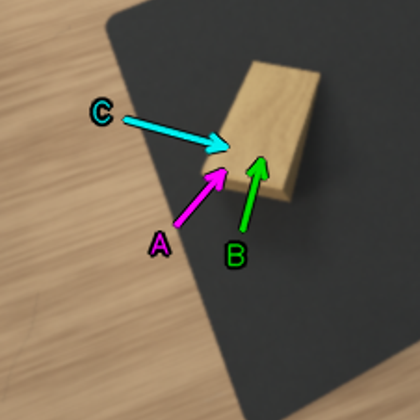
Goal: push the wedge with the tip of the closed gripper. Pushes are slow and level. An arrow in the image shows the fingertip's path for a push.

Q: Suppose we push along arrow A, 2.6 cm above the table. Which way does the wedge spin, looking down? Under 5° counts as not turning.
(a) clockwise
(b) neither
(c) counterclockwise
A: b
